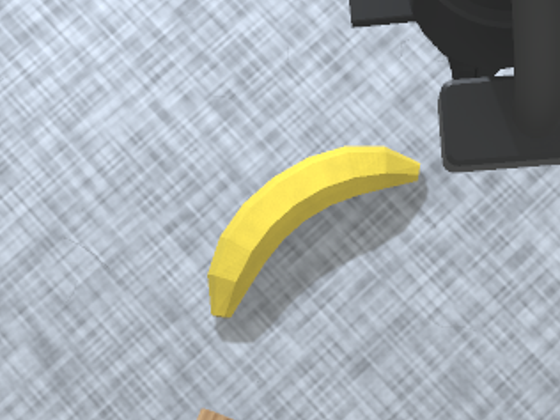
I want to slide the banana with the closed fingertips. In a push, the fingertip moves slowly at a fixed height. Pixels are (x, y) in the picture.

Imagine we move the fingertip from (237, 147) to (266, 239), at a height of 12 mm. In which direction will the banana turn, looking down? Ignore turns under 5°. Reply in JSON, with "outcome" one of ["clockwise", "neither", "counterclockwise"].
{"outcome": "counterclockwise"}

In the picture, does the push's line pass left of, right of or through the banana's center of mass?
Left of it

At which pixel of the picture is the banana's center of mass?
(296, 208)

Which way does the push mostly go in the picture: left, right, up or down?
down
